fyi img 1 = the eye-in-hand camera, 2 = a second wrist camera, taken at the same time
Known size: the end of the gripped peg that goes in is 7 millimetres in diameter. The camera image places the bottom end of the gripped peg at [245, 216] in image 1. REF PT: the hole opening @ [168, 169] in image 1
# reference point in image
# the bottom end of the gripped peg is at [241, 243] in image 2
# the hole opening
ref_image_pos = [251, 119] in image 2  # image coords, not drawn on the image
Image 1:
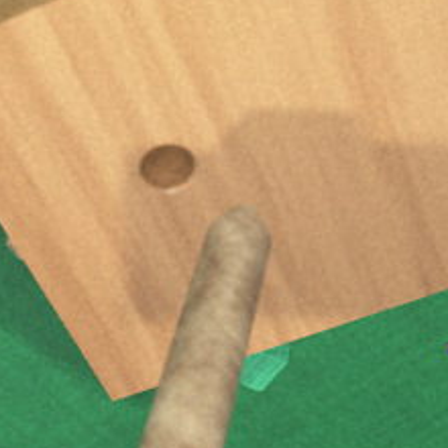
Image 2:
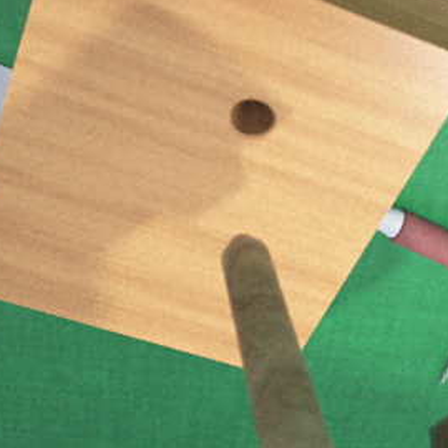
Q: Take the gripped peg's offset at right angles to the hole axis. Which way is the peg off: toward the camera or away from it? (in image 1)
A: Toward the camera, 4.9 mm.
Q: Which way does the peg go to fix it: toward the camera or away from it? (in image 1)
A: Away from the camera, 4.9 mm.
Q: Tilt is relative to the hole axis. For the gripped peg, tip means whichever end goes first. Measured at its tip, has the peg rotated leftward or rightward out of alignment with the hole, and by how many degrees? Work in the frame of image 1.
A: Rightward, 19°
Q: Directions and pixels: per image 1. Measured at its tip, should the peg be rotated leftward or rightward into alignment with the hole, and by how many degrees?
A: Leftward, 19°
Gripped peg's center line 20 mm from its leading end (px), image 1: [211, 339]
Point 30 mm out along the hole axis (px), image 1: [198, 329]
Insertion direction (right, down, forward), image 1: [-0.02, -0.52, 0.86]
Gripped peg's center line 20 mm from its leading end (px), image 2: [262, 322]
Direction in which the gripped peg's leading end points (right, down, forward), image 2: [-0.25, -0.29, 0.92]
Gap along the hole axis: 19.0 mm
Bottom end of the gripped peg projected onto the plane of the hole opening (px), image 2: [252, 164]
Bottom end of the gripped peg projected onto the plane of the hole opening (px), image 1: [219, 126]
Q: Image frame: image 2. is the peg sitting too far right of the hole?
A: yes
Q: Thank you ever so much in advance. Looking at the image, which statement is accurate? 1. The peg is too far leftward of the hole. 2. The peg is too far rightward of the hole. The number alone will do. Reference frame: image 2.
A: 2
